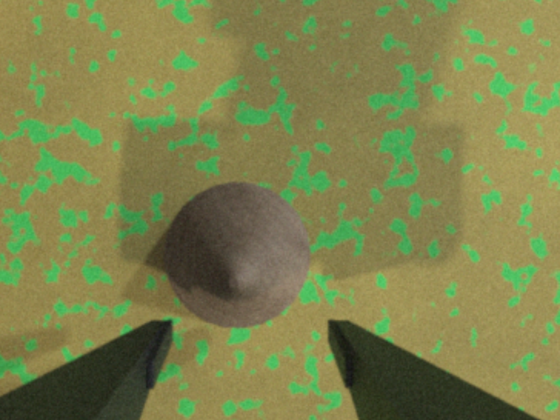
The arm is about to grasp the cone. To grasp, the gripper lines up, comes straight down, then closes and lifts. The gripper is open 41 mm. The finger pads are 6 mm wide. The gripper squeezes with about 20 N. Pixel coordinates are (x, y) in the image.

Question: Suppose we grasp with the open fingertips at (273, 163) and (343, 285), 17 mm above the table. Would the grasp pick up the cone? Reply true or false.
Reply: false
